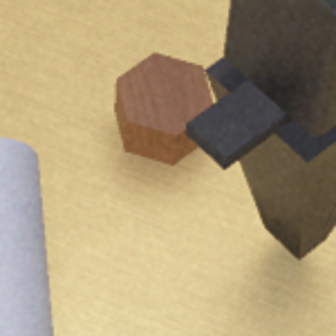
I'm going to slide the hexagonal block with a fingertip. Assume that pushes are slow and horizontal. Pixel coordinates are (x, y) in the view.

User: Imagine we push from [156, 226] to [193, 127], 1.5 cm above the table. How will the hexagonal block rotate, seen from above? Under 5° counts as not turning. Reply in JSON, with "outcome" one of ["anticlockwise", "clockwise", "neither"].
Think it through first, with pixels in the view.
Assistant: In the view, it goes mostly up.
The center of mass is at [163, 108]. Projected to the push's height, it's at [164, 99].
The push's line passes right of the center of mass.
Pushing up, right of the center of mass, turns it counterclockwise.
Answer: {"outcome": "anticlockwise"}
